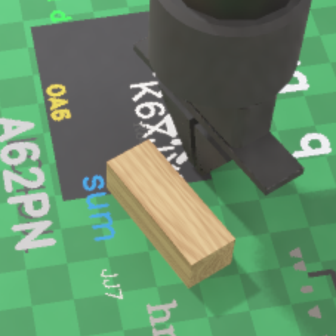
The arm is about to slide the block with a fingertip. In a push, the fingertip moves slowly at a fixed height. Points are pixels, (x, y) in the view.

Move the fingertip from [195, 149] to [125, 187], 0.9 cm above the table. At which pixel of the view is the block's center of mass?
[168, 212]

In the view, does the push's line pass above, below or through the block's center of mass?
Above it

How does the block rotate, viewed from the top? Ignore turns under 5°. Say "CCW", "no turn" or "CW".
CCW
